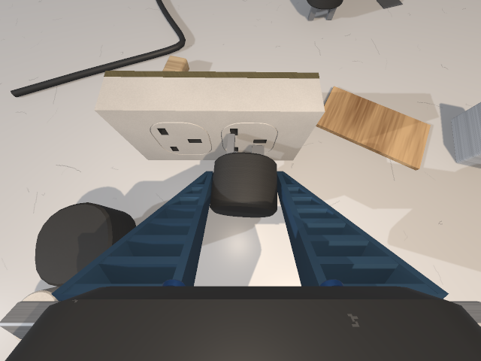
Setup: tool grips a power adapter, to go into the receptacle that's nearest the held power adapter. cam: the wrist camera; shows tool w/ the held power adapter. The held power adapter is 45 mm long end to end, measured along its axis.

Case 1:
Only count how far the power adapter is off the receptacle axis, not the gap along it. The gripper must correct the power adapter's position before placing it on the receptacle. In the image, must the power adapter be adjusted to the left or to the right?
To the right
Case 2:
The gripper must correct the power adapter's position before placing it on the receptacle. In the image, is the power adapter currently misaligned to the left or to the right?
To the left
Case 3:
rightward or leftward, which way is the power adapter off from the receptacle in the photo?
leftward
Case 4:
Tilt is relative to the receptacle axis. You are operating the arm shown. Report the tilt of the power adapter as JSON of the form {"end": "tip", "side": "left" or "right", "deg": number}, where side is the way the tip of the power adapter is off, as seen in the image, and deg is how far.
{"end": "tip", "side": "right", "deg": 3.4}
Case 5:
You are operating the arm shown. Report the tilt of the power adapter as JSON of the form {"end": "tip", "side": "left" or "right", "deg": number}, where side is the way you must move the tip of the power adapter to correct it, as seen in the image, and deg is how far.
{"end": "tip", "side": "left", "deg": 3.4}
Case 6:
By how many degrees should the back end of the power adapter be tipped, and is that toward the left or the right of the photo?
3.4°, toward the right.
